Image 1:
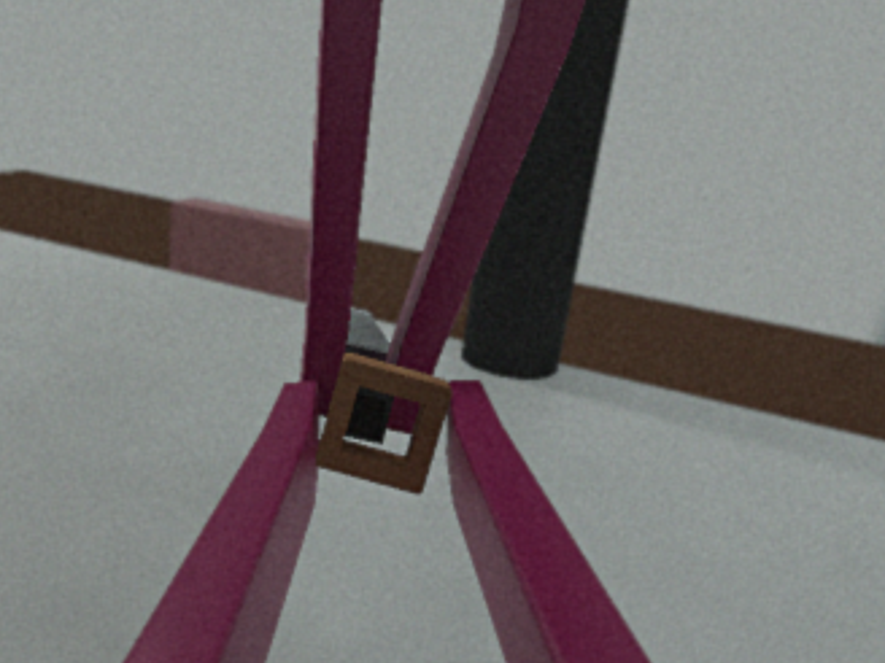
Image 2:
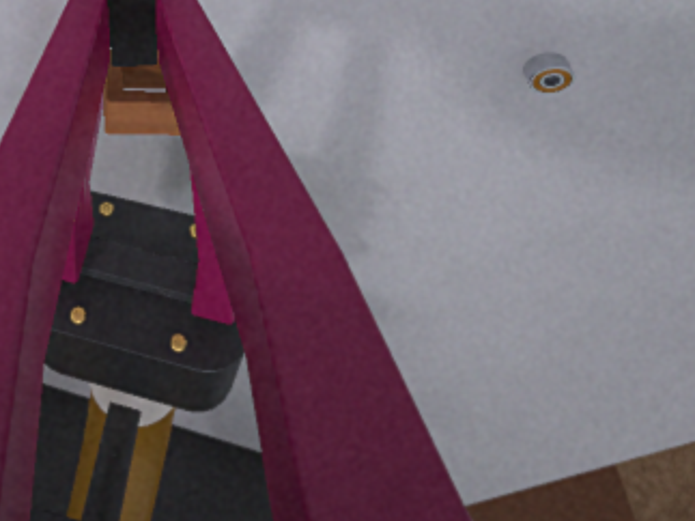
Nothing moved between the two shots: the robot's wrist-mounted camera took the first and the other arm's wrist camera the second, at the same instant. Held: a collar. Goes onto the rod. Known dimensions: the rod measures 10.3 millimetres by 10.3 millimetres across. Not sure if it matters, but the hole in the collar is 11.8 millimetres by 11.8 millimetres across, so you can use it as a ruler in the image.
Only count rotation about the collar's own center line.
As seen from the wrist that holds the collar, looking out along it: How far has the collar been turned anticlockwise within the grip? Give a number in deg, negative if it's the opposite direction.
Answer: -16

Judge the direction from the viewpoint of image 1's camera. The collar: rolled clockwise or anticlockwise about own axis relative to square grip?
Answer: Clockwise

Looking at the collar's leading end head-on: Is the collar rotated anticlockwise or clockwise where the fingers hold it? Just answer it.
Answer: Anticlockwise

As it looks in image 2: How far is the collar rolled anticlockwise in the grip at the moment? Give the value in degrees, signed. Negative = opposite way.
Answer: 16
